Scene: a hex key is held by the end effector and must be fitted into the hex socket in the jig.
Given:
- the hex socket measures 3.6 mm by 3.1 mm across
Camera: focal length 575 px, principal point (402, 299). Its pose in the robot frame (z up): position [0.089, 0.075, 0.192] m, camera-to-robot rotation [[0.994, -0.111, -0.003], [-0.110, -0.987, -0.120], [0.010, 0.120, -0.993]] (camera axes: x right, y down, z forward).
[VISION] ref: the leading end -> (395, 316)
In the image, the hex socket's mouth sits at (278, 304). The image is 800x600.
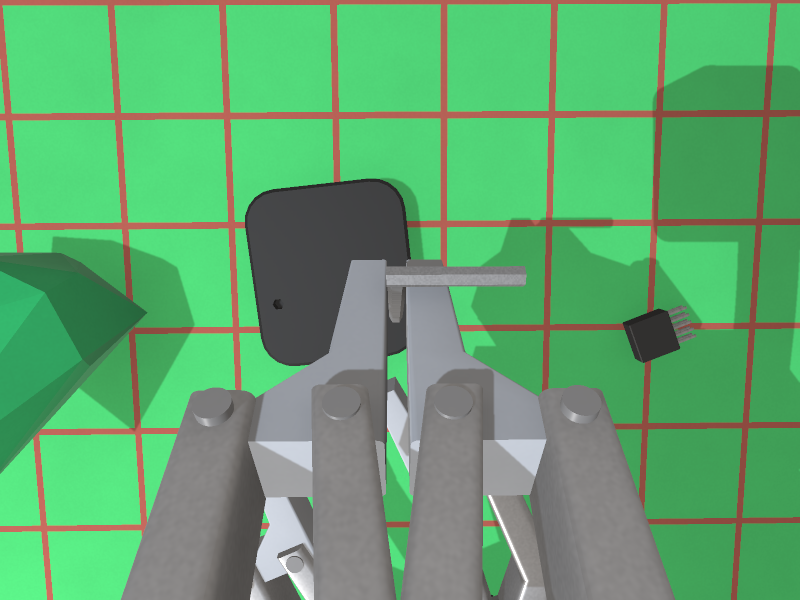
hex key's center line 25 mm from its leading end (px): (396, 303)
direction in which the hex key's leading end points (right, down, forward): [-0.02, 0.14, 0.99]
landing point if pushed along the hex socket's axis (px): (396, 296)
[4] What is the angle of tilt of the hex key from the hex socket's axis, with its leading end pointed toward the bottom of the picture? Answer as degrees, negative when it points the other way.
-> 15.0
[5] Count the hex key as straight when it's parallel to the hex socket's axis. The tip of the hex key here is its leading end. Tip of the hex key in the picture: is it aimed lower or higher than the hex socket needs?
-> lower
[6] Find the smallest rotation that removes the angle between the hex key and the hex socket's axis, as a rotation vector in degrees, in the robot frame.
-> [15, -2, 0]
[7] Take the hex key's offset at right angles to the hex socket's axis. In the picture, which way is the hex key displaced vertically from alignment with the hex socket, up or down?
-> Up
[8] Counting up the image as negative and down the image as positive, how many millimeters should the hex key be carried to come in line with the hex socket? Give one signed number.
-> +2.6 mm
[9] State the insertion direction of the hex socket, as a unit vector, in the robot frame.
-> [0.00, 0.00, -1.00]
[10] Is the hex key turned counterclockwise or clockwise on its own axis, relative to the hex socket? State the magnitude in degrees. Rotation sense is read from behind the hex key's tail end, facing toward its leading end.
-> 6.1° clockwise
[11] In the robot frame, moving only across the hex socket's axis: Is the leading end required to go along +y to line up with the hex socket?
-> yes
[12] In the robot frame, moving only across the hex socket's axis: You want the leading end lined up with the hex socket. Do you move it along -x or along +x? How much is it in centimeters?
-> 3.73 cm -x
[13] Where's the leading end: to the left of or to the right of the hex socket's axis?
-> right
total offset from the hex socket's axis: 3.73 cm
